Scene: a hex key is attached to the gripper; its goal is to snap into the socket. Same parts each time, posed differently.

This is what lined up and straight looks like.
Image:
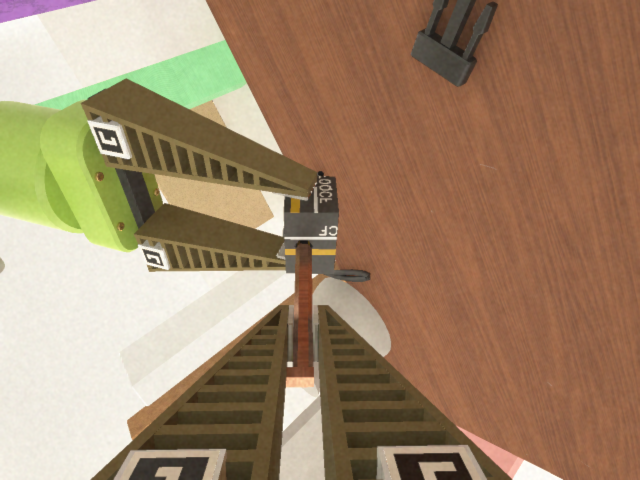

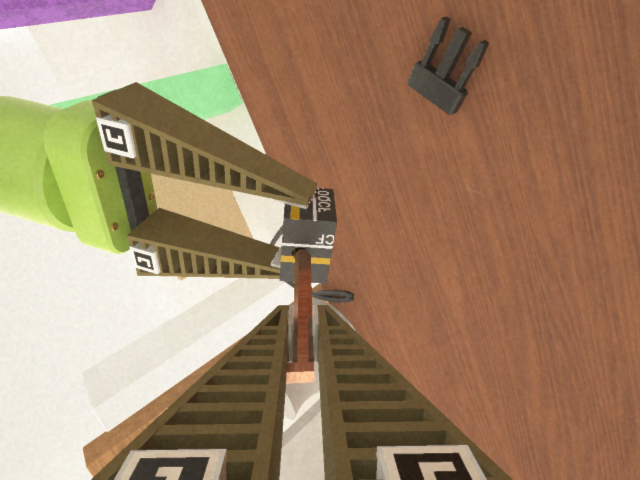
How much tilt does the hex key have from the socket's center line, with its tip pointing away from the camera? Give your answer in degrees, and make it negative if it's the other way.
2

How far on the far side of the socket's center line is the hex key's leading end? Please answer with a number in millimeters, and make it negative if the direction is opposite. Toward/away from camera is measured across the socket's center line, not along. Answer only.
-1.4

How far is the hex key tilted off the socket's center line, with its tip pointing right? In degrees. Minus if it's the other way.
0

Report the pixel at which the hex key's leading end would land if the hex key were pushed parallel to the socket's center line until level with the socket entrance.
x=302, y=251

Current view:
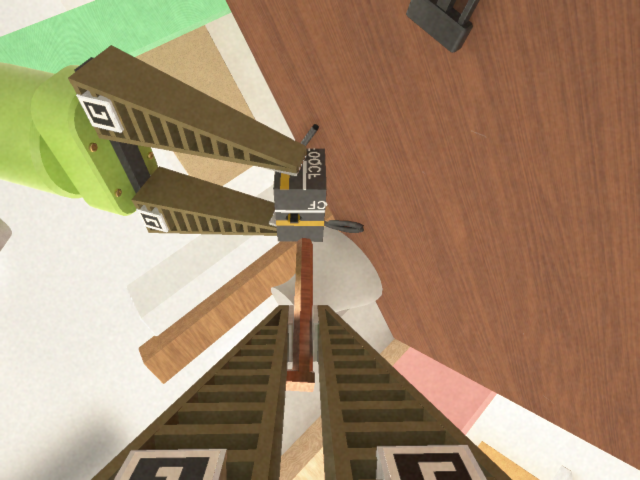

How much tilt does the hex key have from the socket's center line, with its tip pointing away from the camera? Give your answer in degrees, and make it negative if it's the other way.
4

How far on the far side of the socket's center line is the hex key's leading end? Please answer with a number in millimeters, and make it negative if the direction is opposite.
-4.4

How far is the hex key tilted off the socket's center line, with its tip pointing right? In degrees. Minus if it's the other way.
1

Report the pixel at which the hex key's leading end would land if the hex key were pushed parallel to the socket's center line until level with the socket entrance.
x=304, y=213

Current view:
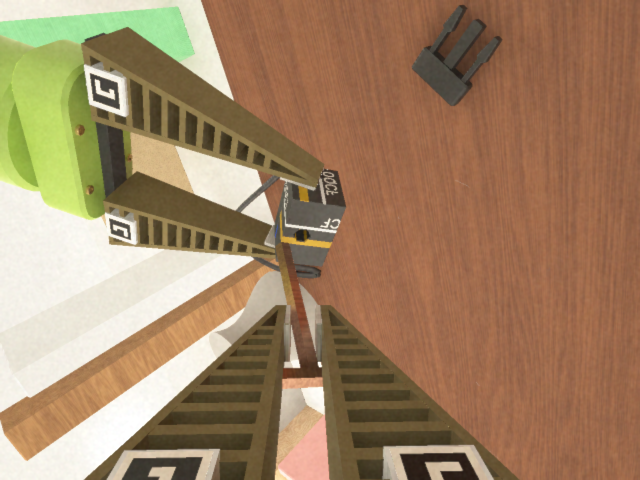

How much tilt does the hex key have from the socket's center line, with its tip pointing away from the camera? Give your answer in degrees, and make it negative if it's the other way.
-2

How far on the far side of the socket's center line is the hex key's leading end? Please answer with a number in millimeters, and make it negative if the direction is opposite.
2.1

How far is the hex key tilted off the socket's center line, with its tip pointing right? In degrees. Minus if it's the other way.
-7

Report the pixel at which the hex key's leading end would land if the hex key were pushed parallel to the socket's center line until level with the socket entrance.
x=282, y=240

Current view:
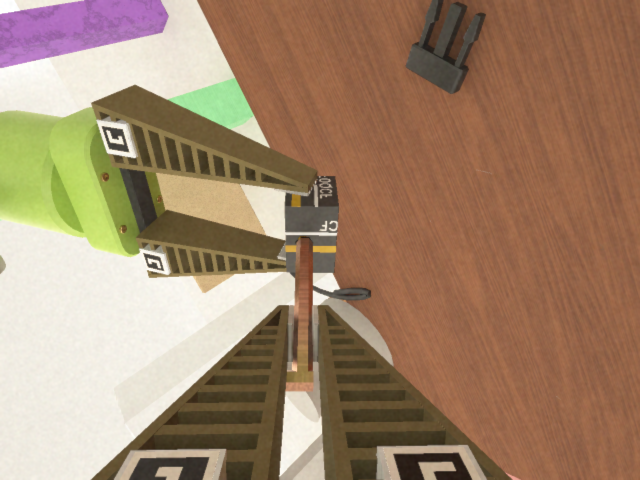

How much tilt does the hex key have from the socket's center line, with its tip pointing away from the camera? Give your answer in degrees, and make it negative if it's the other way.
-12

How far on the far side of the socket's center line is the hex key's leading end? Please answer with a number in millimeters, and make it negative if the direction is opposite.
-3.9

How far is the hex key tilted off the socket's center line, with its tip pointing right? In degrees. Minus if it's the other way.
0

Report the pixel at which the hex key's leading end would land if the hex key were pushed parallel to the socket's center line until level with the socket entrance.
x=304, y=236
